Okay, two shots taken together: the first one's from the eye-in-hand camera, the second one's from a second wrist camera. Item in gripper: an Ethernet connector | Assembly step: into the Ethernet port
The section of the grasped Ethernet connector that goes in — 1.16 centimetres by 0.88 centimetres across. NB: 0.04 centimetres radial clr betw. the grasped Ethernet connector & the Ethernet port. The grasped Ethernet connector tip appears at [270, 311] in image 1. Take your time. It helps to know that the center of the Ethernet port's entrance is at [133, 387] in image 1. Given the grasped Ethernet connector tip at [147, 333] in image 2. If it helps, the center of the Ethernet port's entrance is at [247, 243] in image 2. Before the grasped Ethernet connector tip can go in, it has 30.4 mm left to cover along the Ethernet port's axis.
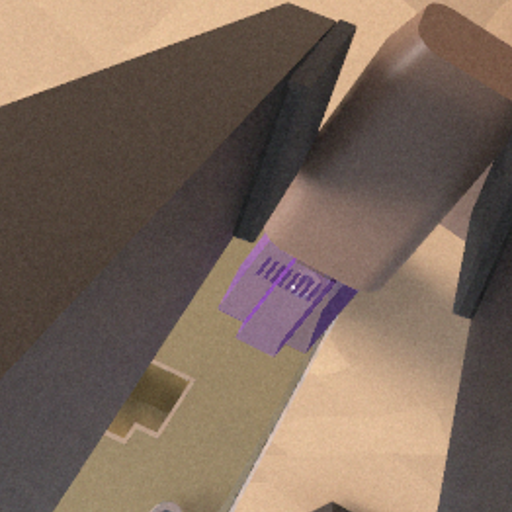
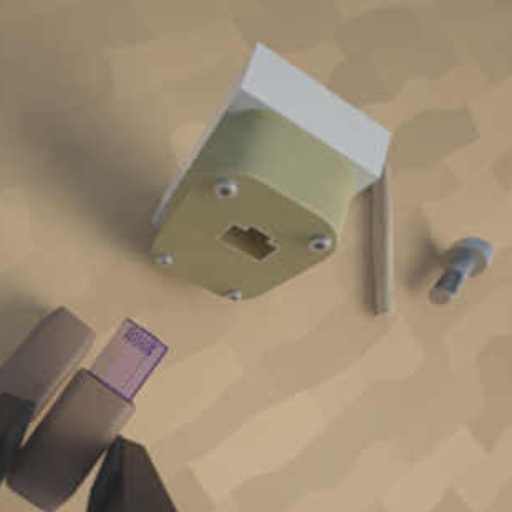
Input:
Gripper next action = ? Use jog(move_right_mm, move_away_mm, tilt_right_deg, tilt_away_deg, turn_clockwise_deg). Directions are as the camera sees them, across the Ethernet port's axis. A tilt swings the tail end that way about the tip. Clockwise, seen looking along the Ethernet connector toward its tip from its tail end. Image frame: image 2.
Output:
jog(15.0, 0.8, 16, -12, 6)

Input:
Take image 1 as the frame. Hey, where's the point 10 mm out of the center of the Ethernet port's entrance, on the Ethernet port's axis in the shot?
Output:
[136, 357]

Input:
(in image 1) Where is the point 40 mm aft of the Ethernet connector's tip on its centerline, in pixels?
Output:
[448, 88]

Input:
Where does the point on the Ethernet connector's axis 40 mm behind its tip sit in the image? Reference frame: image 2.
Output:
[45, 474]

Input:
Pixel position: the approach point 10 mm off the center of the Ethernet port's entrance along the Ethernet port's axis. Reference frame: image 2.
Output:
[235, 278]

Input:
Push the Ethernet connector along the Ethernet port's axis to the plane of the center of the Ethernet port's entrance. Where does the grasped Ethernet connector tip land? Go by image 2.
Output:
[189, 222]

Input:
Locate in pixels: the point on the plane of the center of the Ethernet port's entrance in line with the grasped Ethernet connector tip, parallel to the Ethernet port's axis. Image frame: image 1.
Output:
[242, 406]

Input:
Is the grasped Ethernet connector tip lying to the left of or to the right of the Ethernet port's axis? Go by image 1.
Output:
right

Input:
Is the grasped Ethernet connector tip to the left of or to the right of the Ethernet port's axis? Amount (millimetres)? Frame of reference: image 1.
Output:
right, 14.8 mm
